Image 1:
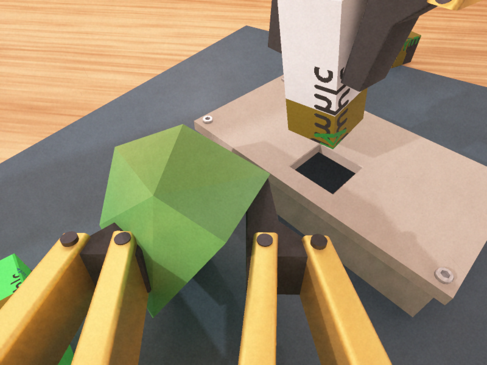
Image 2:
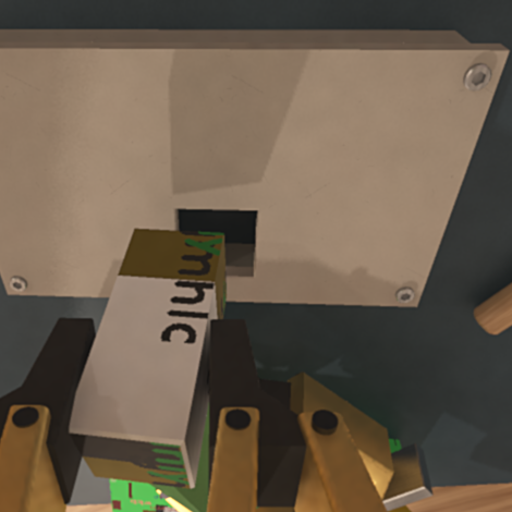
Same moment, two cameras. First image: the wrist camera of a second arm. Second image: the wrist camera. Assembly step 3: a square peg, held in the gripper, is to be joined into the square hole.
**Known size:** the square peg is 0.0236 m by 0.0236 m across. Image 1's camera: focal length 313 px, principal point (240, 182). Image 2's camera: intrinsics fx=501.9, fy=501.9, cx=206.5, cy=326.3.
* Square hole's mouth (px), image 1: (326, 166)
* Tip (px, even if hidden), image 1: (325, 125)
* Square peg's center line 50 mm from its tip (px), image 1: (328, 9)
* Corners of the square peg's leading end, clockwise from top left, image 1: (290, 130), (318, 105), (360, 120), (332, 148)
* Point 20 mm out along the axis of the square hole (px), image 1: (335, 132)
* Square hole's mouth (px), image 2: (216, 245)
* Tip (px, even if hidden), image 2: (183, 261)
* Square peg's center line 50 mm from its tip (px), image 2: (142, 423)
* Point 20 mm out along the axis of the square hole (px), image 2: (213, 285)
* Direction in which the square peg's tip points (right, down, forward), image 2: [0.15, -0.78, 0.60]
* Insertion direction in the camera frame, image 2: [0.06, -0.68, 0.73]
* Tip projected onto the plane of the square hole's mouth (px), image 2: (188, 229)
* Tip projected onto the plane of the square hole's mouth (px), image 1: (318, 152)
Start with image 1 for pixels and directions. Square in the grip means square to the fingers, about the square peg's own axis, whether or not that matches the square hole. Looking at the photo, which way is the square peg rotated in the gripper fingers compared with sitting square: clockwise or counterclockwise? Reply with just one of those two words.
counterclockwise
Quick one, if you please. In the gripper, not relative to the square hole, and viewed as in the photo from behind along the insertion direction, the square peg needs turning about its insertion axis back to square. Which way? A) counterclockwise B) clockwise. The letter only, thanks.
B
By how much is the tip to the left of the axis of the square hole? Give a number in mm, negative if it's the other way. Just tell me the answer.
+5.0
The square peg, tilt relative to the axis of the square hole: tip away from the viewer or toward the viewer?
Away
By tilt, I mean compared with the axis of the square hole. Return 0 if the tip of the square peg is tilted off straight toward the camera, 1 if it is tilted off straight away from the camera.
1
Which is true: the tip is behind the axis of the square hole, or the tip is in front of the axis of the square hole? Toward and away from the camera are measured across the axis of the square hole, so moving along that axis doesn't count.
Behind
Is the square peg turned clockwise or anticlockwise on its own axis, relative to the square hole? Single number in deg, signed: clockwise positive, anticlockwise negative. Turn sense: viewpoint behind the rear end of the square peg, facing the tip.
-2
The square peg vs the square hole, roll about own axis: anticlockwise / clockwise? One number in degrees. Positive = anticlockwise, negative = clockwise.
+2
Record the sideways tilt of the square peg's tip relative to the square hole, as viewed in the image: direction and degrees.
Right, 9°
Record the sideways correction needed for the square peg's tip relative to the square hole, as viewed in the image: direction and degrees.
Left, 9°
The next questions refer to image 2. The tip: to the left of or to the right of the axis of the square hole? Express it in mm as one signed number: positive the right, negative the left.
-8.9
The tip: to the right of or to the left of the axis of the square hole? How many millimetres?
Left, 8.9 mm
